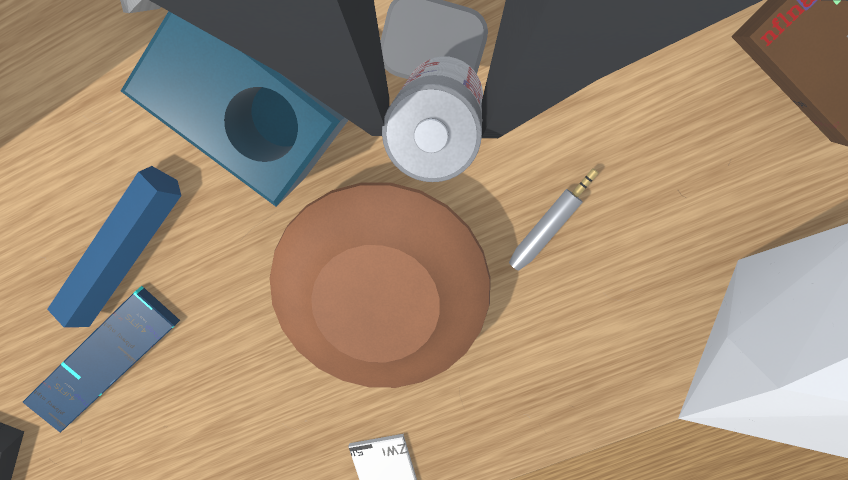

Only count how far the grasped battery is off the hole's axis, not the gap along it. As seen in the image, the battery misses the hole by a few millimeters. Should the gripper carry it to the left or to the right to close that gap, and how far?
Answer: To the left, 65.5 mm
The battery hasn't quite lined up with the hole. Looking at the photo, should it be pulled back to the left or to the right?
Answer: It should be pulled back to the left.
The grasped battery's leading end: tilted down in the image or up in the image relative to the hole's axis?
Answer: up
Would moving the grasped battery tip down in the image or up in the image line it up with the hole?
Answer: down
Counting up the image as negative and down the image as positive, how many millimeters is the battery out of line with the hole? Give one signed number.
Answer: -11.3 mm
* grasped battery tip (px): [444, 96]
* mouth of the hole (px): [261, 125]
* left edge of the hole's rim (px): [224, 124]
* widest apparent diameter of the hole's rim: 78 px
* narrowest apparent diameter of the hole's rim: 70 px
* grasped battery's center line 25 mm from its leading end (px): [438, 113]
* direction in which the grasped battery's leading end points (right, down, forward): [0.10, -0.41, 0.91]
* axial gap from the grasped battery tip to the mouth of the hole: 8.8 mm
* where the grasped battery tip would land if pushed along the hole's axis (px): [444, 93]
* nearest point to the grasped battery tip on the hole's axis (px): [253, 128]
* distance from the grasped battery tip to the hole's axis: 66.5 mm
